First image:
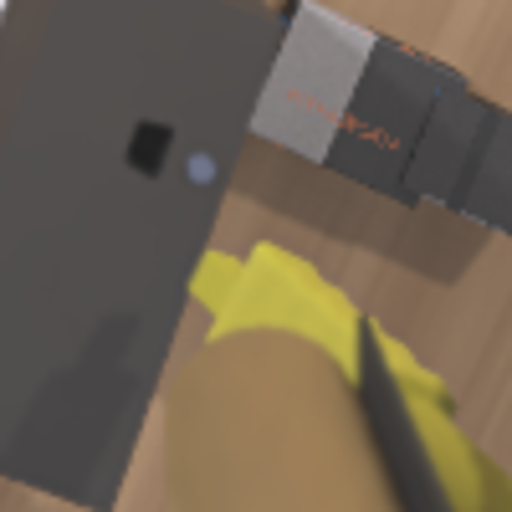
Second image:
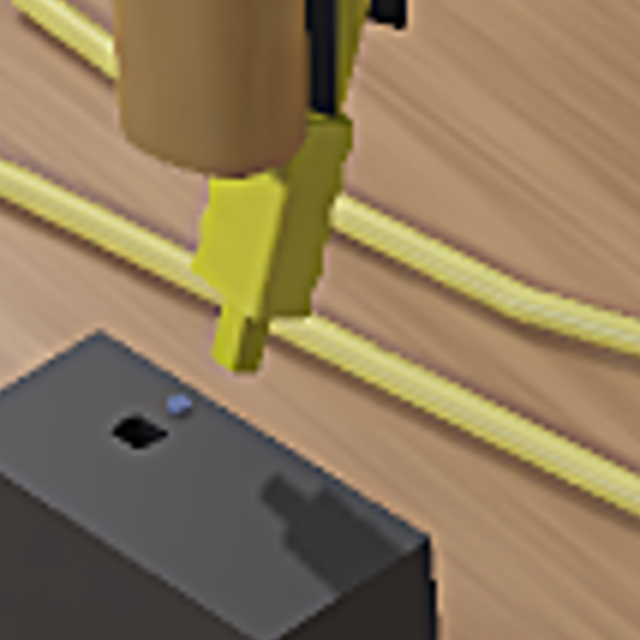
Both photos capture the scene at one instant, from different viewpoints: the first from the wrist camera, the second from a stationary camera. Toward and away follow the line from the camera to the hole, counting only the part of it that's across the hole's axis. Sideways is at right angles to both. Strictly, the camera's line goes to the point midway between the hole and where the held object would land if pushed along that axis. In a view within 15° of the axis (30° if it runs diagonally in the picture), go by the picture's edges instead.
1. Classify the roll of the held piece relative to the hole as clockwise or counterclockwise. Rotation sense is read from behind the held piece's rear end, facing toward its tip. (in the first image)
clockwise
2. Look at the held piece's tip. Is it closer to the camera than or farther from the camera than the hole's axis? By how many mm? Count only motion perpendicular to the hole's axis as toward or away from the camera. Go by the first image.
farther, 8.2 mm
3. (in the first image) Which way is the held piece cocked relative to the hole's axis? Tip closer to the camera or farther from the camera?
closer
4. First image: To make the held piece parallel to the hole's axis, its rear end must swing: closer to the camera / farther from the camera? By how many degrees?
closer, 17°
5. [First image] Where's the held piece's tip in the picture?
[210, 275]
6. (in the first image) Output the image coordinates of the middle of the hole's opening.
[148, 148]
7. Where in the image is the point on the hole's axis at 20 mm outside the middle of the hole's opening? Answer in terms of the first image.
[185, 238]
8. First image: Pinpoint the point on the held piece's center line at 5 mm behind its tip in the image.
[246, 309]
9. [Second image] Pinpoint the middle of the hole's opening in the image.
[138, 432]
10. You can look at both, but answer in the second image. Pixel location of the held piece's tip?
[233, 363]
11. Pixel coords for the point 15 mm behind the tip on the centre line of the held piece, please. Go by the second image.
[274, 190]
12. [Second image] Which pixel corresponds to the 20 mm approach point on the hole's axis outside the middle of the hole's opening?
[110, 231]
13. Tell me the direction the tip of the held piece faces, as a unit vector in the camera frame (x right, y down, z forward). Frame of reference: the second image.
[-0.27, 0.86, 0.44]
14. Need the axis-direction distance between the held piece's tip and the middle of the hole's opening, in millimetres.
6.4 mm
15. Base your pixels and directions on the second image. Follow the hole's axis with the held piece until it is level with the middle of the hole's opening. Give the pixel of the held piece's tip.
[241, 426]
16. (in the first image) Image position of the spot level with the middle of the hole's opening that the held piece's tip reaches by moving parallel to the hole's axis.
[197, 244]
